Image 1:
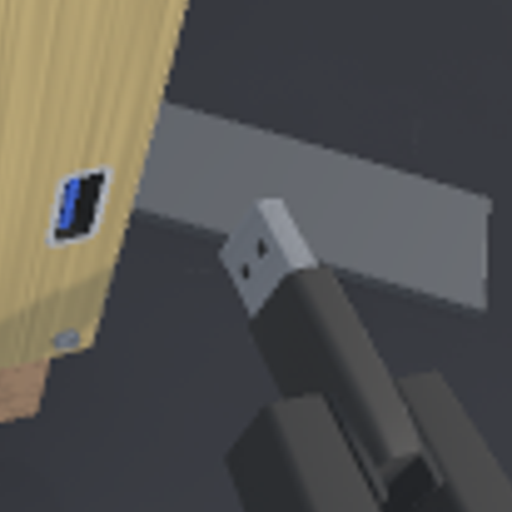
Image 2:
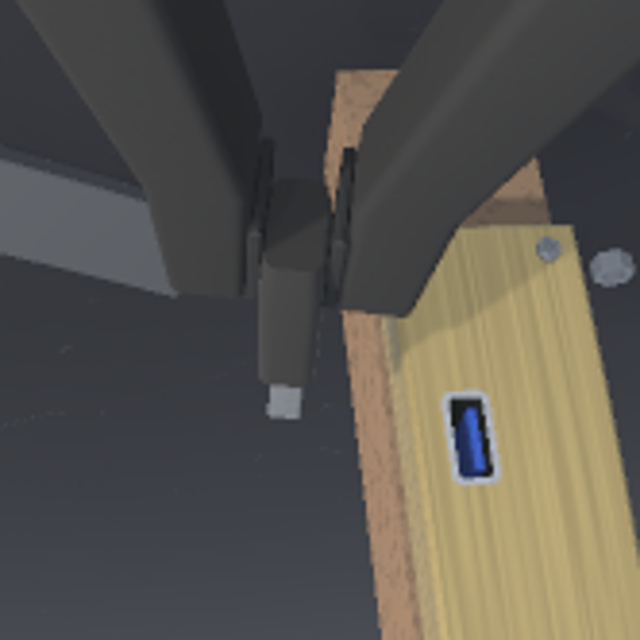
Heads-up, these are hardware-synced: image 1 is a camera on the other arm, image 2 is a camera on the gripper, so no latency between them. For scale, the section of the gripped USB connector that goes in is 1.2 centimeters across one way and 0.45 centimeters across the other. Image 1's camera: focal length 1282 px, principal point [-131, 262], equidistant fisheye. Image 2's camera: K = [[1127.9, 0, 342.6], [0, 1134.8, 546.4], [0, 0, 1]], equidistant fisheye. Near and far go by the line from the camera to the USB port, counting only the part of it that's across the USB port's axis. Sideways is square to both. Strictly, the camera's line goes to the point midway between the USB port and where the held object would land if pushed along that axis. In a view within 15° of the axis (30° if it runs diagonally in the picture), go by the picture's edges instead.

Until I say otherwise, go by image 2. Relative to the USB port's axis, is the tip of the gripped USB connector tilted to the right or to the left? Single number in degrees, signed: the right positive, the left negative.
2
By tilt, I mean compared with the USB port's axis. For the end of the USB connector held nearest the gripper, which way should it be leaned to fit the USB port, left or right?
right
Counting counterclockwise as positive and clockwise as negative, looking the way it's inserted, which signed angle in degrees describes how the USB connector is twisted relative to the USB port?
-11°
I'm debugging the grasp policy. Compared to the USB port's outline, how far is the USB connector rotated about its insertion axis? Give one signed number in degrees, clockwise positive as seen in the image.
11°
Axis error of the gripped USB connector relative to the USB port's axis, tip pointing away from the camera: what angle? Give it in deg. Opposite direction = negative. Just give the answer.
-1
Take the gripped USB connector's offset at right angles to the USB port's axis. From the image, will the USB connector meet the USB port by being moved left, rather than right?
No
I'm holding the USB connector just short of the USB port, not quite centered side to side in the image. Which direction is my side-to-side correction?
Rightward.
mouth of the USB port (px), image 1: [78, 207]
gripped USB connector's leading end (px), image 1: [248, 225]
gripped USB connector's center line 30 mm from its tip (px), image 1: [346, 410]
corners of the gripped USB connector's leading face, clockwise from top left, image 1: [253, 199], [279, 196], [243, 249], [217, 253]
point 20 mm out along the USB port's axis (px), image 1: [139, 337]
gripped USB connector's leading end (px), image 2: [288, 381]
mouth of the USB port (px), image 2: [471, 437]
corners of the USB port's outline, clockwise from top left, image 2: [447, 398], [481, 396], [494, 476], [460, 479]
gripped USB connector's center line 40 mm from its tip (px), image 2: [297, 223]
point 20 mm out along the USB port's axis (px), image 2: [501, 380]
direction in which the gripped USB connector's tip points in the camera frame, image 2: [-0.07, 0.32, 0.95]
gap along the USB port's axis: 2.0 mm
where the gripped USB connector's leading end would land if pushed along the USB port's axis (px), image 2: [287, 387]
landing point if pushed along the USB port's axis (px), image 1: [242, 214]
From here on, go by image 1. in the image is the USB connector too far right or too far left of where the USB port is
too far right
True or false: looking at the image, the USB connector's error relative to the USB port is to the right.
True
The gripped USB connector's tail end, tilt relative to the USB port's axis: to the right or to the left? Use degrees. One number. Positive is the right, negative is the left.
0
